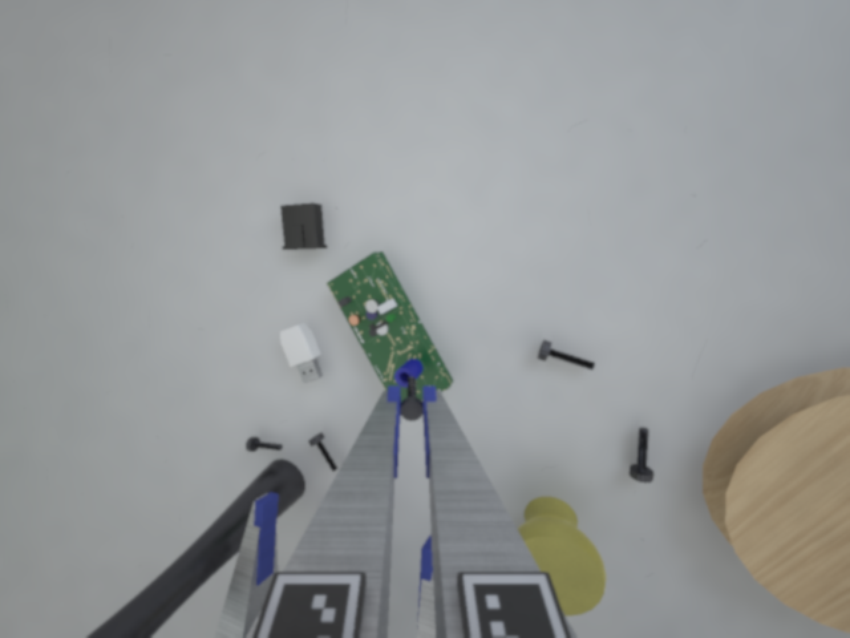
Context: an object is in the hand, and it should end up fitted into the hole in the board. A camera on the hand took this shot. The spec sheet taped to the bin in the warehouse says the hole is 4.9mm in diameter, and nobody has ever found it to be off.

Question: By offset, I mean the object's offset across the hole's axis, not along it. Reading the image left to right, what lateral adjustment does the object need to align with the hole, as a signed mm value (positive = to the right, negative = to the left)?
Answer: -4 mm
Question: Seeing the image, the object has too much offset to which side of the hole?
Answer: The right
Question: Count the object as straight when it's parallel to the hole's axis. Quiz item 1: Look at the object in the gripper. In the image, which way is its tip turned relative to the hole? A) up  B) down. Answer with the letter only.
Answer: A
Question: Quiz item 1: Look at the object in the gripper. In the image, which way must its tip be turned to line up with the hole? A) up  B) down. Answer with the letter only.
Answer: B
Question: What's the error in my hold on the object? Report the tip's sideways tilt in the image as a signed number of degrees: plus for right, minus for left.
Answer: -18°
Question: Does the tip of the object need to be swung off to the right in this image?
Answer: Yes.
